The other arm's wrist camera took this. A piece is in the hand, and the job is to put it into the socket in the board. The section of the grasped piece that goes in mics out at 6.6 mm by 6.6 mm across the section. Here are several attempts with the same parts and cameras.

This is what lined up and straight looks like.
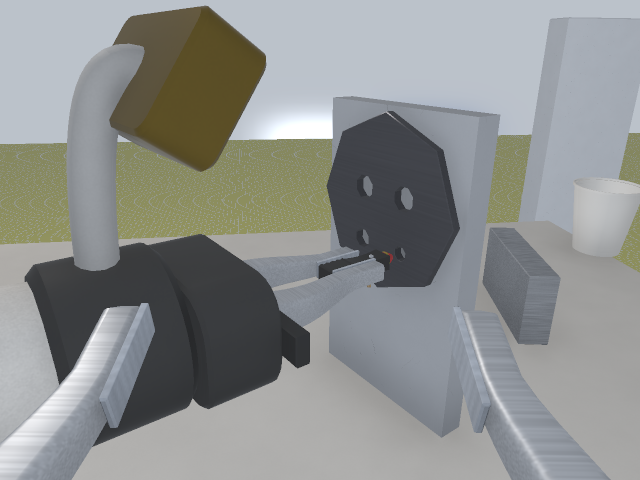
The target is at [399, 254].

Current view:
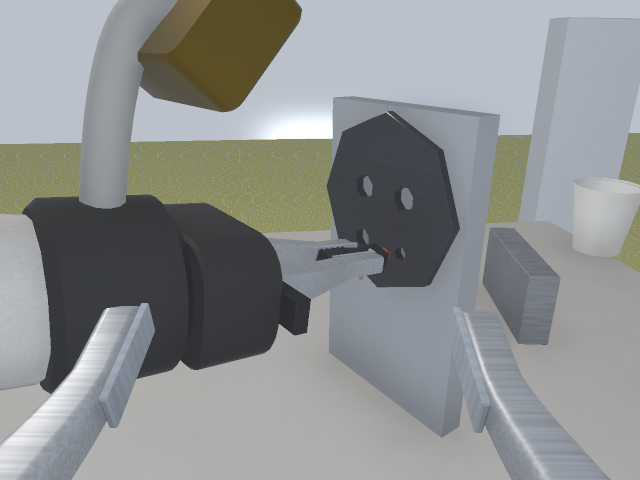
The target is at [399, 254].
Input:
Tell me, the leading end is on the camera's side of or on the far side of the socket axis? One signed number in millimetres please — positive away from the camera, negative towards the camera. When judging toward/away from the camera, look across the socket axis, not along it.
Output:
-0.5

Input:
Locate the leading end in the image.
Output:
[388, 253]

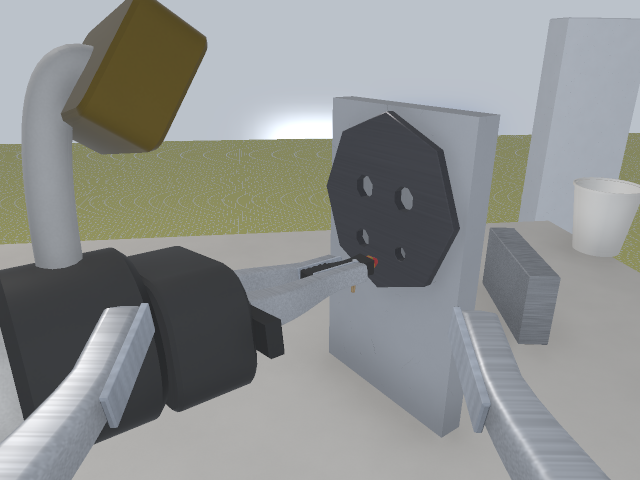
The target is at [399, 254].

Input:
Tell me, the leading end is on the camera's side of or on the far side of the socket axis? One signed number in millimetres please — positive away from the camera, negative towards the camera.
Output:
-0.1

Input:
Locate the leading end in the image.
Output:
[375, 261]

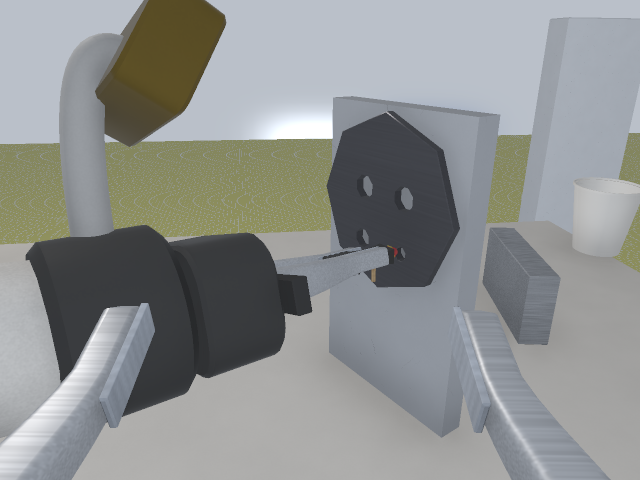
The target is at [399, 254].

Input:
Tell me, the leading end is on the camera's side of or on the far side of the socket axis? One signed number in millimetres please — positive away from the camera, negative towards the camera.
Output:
-3.5

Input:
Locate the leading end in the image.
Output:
[395, 251]

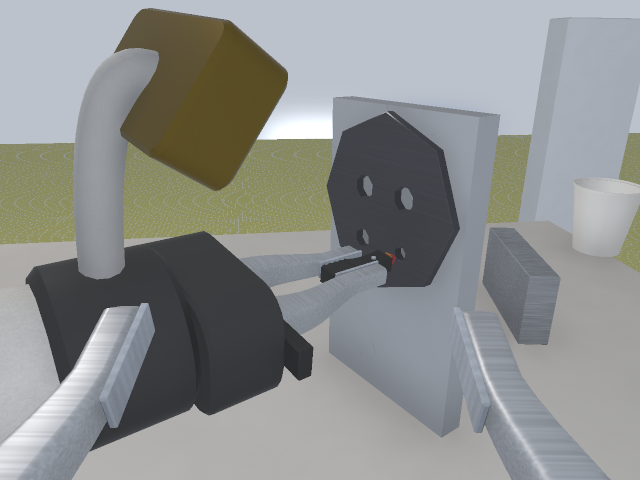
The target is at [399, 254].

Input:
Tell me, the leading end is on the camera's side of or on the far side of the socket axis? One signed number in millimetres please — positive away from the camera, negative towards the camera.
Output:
-1.3

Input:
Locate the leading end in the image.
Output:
[393, 257]

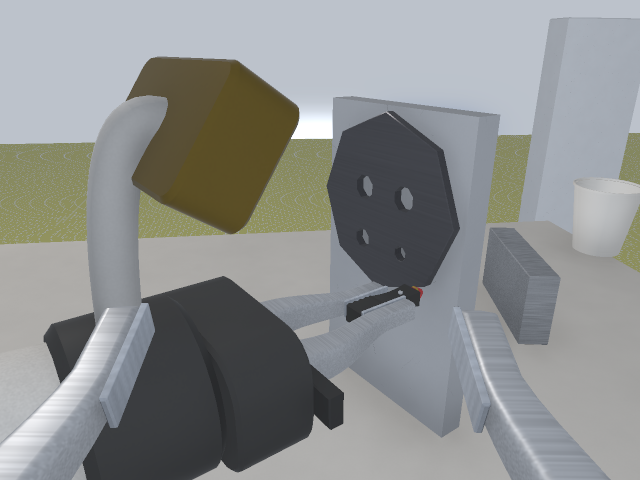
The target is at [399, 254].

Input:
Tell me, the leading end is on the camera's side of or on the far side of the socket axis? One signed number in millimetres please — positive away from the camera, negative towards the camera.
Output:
-11.1

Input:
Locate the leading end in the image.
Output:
[420, 291]
